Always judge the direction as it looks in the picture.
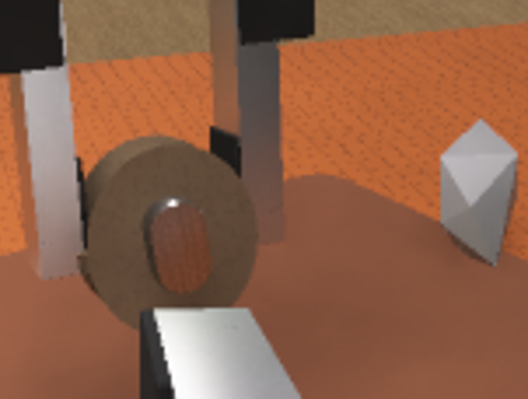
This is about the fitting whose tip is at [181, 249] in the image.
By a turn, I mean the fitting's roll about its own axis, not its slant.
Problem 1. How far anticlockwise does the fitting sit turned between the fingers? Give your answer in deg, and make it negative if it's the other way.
7.0
